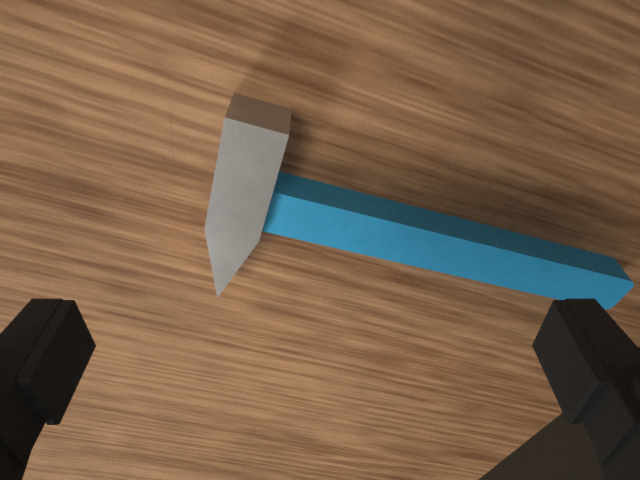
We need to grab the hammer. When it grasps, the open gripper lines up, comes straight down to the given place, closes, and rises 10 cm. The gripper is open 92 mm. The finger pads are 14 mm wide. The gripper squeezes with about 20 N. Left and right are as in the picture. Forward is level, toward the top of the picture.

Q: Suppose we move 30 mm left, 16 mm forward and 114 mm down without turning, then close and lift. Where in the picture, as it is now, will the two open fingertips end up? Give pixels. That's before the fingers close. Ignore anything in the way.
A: (111, 62) and (357, 63)

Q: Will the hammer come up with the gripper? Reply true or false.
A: false

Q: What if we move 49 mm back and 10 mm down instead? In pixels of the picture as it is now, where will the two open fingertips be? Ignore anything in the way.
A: (155, 410) and (476, 409)

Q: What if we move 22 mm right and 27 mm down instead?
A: (217, 237) and (585, 238)
